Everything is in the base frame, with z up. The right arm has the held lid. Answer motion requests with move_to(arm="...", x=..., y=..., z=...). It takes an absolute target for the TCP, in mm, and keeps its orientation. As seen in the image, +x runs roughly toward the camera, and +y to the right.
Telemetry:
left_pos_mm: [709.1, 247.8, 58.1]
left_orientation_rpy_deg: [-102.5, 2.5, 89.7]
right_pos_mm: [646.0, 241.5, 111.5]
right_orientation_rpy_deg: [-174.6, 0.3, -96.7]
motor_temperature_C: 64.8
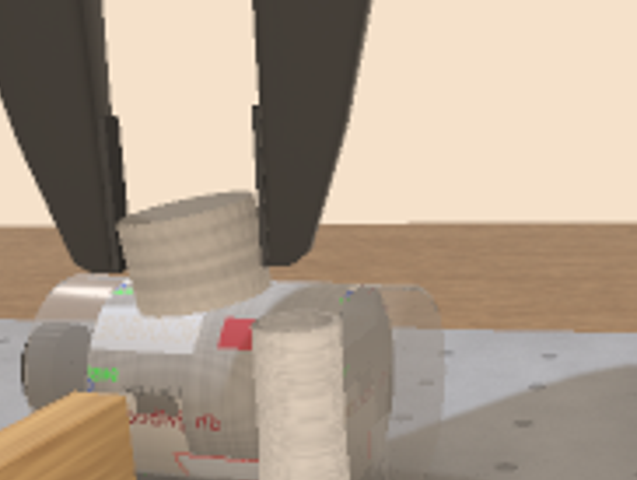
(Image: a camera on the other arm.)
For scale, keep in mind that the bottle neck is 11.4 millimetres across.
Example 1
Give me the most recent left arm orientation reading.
[-102.5, 2.5, 89.7]
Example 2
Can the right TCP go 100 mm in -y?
move_to(arm="right", x=646.0, y=141.5, z=111.5)
